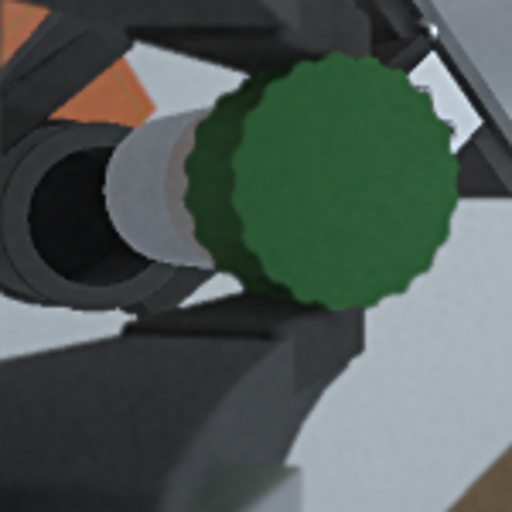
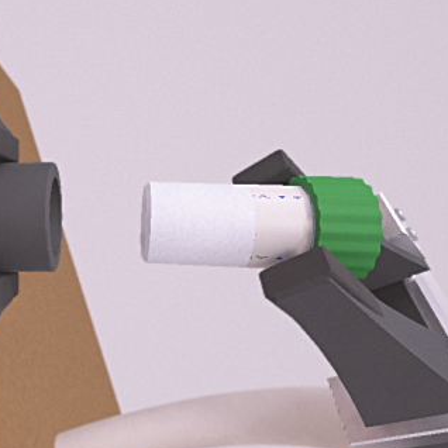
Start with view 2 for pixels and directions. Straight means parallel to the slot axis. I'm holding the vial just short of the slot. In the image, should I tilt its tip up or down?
Down
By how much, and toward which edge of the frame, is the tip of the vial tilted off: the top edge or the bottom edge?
2° toward the top edge
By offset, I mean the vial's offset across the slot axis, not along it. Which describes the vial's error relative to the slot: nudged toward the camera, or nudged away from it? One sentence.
It's nudged toward the camera.
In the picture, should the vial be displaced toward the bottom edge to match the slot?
No
